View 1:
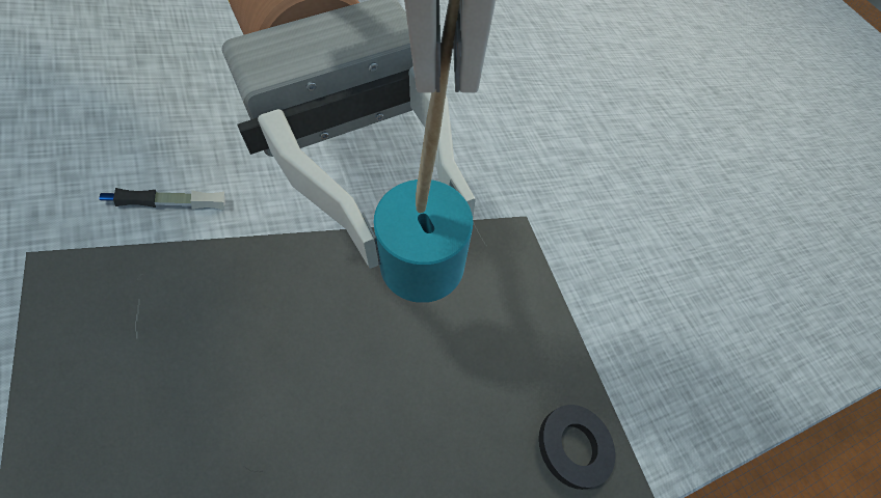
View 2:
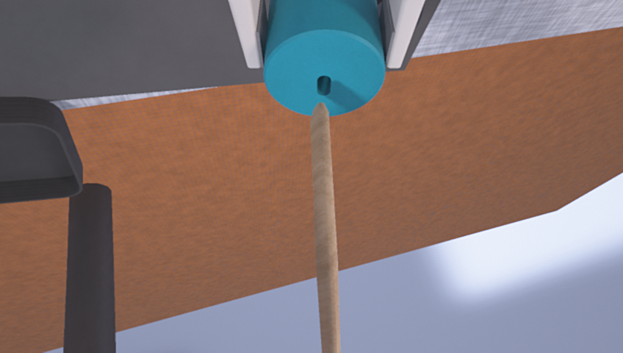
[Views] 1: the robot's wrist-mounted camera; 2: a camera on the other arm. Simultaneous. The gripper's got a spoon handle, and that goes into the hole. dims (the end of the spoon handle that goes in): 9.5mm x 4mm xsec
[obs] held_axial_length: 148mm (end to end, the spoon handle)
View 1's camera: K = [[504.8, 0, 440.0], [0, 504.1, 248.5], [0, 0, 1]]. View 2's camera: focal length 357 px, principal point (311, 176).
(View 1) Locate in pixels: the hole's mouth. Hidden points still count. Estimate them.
(425, 223)
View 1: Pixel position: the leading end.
(419, 206)
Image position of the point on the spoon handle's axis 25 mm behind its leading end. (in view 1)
(425, 175)
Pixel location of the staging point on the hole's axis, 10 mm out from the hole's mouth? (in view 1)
(426, 211)
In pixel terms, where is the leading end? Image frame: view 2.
(318, 107)
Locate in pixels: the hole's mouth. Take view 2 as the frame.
(323, 85)
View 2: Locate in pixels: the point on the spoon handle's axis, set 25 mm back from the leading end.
(322, 174)
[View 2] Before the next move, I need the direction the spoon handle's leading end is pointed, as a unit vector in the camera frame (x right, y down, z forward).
[-0.03, -0.93, 0.38]
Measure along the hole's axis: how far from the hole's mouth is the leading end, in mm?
11.4 mm
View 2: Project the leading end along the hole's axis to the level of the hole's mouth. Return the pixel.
(318, 81)
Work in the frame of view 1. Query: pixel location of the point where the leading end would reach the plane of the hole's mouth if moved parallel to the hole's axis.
(419, 221)
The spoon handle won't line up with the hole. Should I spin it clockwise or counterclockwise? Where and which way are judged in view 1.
Spin it 22° counterclockwise.
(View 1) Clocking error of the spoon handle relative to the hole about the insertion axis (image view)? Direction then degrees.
CW 22 deg
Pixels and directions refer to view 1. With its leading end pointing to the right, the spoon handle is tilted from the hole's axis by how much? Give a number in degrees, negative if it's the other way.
-4
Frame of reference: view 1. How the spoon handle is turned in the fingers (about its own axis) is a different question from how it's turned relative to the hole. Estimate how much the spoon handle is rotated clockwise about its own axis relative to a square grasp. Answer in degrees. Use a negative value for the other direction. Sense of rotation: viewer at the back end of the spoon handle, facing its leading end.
-3
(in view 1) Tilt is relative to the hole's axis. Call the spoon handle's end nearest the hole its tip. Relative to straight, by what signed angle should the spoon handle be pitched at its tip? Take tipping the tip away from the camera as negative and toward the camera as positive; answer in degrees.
+4°
